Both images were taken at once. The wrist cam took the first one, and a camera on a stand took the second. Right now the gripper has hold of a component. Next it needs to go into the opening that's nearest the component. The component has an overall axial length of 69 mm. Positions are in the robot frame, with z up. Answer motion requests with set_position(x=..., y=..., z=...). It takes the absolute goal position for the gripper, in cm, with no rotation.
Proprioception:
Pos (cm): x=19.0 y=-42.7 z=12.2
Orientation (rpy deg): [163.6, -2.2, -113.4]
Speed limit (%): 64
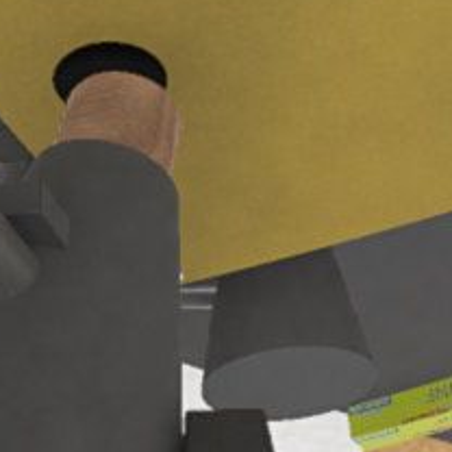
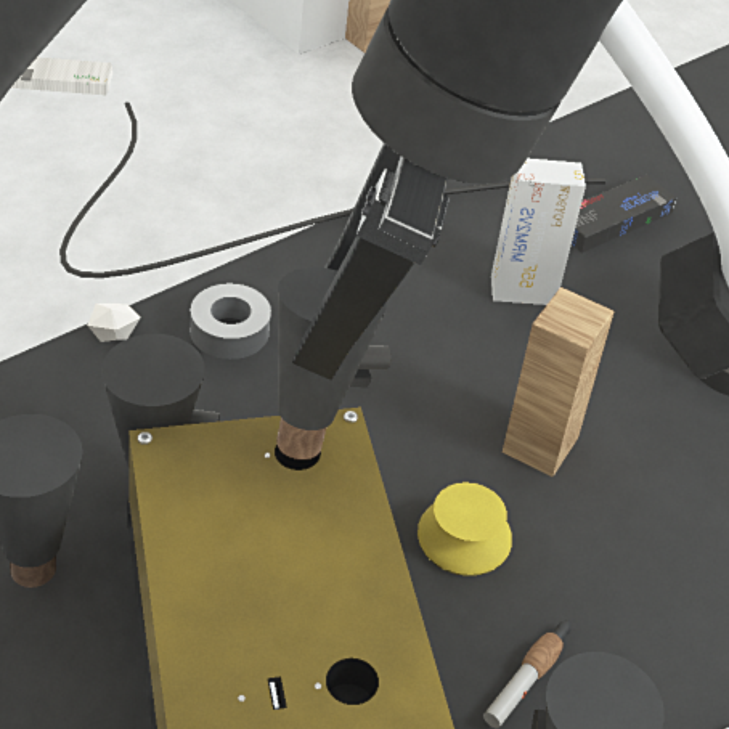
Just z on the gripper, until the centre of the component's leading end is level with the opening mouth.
set_position(x=19.0, y=-42.7, z=11.5)
